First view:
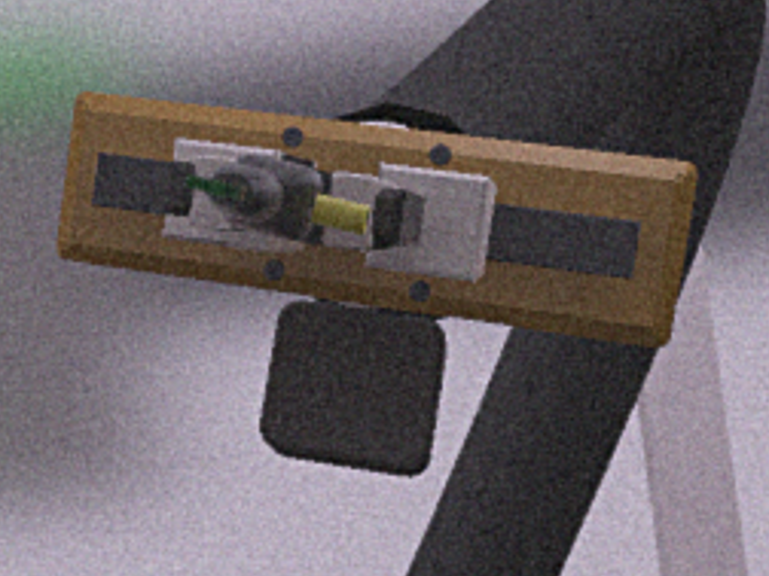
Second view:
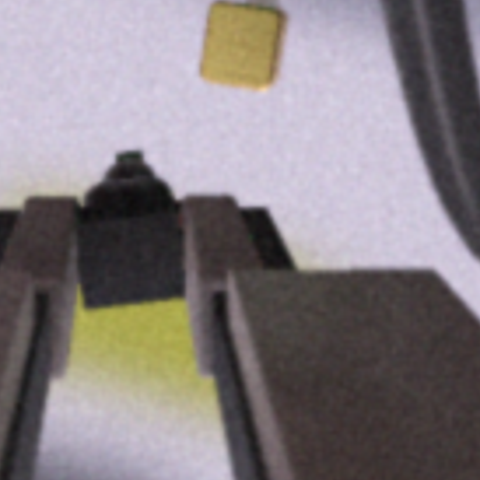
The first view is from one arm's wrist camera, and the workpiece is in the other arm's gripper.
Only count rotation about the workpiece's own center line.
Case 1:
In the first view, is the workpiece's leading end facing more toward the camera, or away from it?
toward
